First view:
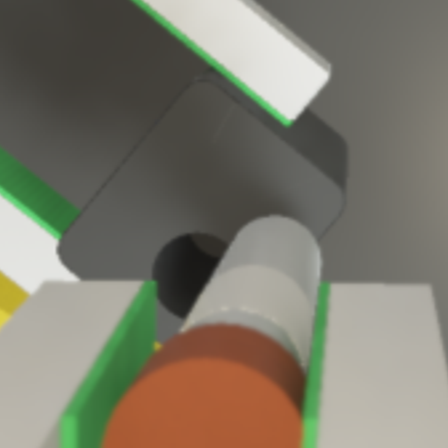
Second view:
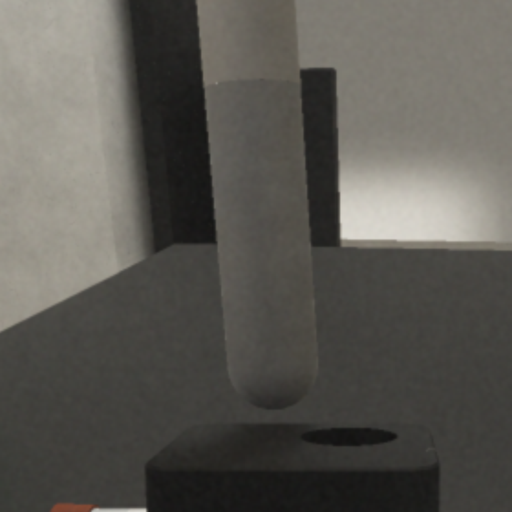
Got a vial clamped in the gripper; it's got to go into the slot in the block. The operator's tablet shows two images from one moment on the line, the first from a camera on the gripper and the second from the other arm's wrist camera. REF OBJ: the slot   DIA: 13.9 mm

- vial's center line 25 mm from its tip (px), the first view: (265, 287)
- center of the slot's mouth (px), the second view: (349, 436)
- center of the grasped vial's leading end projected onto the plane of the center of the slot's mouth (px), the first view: (278, 249)

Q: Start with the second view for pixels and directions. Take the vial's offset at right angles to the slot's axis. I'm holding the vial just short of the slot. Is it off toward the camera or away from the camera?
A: It's off away from the camera.

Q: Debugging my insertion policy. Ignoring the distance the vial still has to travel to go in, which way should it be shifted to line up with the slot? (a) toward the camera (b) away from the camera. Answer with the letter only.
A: a
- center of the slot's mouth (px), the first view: (197, 277)
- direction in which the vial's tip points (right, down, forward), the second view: [0.05, 0.98, 0.19]
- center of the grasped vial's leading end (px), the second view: (276, 408)

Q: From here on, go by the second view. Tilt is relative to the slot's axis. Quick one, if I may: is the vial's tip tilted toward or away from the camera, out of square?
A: Away
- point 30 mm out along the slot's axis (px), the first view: (168, 335)
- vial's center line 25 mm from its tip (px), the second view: (263, 238)
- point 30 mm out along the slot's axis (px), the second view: (347, 222)
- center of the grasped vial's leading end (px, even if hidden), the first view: (277, 254)

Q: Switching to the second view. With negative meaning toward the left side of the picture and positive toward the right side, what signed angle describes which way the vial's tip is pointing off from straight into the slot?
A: +3°

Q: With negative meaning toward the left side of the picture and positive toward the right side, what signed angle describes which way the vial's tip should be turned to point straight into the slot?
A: -3°
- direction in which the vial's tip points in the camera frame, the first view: [0.00, -0.04, 1.00]
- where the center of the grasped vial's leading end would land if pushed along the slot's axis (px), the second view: (276, 427)
